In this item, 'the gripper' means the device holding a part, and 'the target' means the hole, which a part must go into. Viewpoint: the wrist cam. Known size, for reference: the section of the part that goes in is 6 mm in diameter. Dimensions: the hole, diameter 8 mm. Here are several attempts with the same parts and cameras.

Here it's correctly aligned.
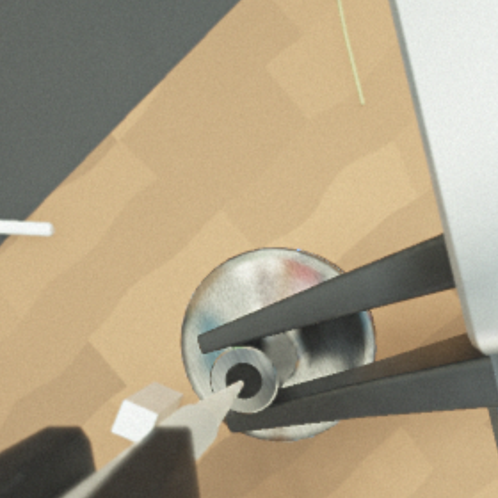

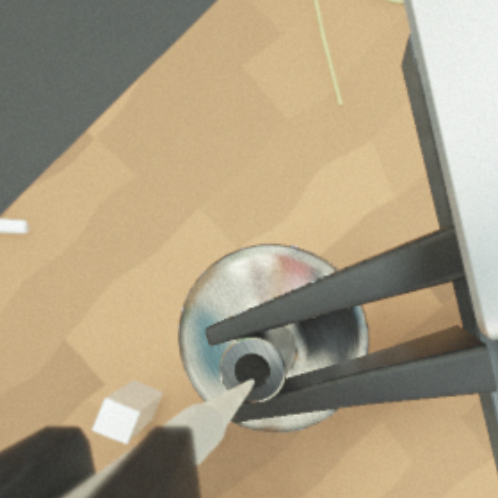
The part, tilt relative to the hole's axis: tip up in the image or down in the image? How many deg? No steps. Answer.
0°
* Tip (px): (251, 382)
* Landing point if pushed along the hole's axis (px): (257, 374)
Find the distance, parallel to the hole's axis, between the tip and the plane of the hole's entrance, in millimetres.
Hard to tell when looking along the axis: roughly 0 to 11 mm. A side view would help.

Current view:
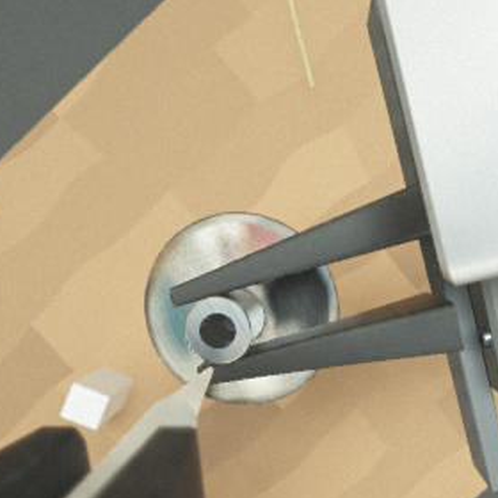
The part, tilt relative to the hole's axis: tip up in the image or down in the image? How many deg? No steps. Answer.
Up, 3°
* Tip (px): (210, 370)
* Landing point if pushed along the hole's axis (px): (217, 362)
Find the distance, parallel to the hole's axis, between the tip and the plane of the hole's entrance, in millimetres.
Hard to tell when looking along the axis: roughly 0 to 12 mm. A side view would help.

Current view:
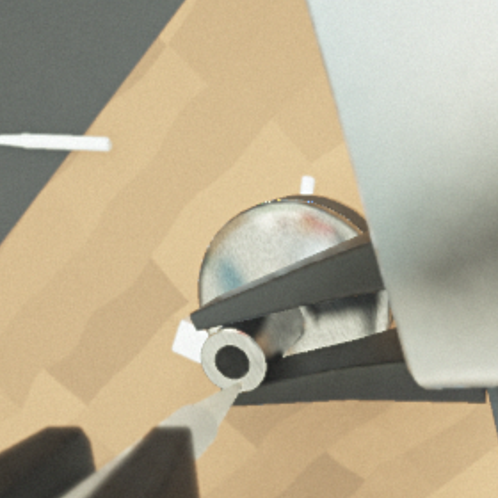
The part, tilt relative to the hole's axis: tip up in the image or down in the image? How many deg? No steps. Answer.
Down, 11°
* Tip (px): (240, 383)
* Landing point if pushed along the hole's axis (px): (249, 374)
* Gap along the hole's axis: 5.0 mm

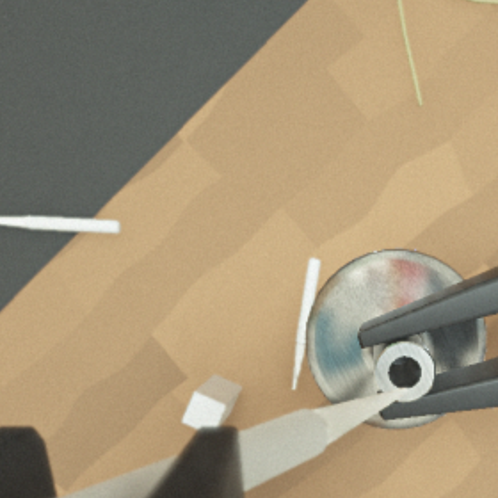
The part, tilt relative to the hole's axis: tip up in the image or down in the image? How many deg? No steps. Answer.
Down, 1°
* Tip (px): (404, 390)
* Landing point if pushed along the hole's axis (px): (399, 368)
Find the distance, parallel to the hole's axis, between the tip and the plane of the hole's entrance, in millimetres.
Hard to tell when looking along the axis: roughly 11 to 26 mm. A side view would help.
